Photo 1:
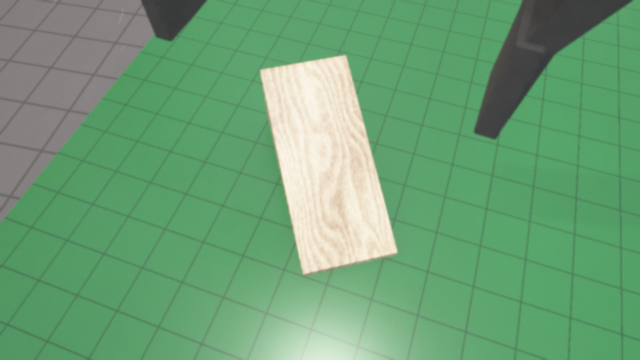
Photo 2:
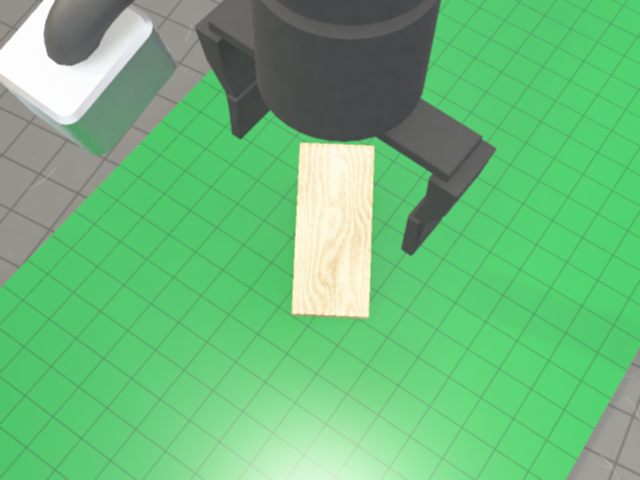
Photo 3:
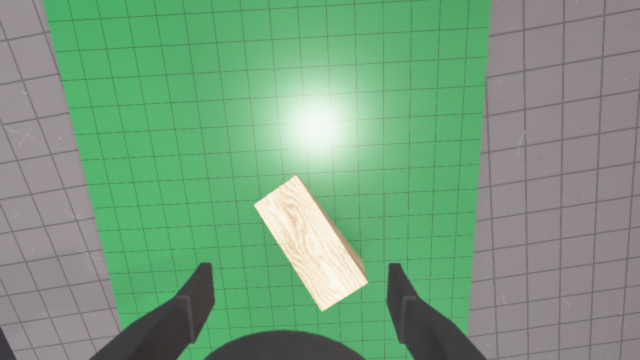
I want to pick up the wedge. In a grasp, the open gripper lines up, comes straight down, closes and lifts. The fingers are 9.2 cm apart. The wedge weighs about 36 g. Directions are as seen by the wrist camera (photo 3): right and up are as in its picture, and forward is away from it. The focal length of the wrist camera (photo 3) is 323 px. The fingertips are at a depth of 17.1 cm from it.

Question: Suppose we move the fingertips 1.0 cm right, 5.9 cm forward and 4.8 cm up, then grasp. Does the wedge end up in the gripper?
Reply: No

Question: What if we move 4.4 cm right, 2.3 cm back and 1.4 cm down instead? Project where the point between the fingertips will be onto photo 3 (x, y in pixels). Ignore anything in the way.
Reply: [392, 330]

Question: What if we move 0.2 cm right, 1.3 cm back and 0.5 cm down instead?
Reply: [302, 301]
